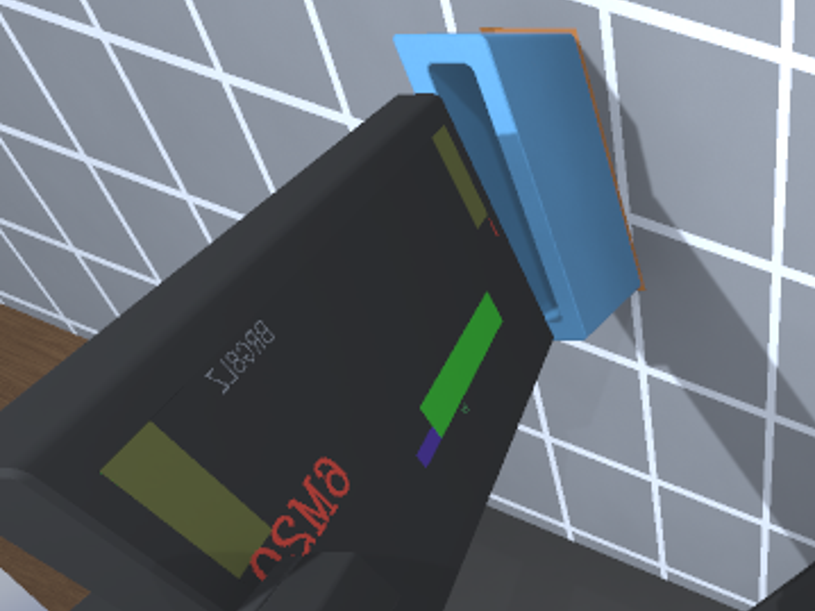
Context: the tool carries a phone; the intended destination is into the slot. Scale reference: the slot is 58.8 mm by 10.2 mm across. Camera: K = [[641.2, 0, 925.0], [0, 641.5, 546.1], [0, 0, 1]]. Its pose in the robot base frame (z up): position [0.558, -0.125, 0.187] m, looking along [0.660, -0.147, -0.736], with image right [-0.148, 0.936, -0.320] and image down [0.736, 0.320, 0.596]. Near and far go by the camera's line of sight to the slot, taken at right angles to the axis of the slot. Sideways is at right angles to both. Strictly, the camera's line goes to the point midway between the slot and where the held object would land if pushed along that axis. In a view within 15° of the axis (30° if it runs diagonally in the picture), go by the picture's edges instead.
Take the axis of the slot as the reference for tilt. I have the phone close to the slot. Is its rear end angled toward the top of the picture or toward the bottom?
Bottom
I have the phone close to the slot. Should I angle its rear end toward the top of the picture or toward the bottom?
Top
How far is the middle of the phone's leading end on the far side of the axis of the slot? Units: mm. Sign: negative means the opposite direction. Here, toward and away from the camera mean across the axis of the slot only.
0.0
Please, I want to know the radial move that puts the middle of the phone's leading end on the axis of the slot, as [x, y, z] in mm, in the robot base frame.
[-2.9, -1.6, 0.4]
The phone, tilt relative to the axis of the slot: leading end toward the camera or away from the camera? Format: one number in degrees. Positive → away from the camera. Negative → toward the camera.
4
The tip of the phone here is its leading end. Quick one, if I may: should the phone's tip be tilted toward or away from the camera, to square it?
Toward
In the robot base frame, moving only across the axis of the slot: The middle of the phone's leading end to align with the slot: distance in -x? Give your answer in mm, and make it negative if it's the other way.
2.9
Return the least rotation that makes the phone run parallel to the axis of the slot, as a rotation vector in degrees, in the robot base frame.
[9, -9, 4]
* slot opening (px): (501, 208)
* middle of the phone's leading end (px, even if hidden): (486, 233)
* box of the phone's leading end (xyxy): [399, 96, 552, 338]
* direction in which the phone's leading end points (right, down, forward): [-0.15, -0.75, 0.64]
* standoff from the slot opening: 12.6 mm
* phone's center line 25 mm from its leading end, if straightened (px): (426, 263)
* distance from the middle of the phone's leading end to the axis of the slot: 3.4 mm
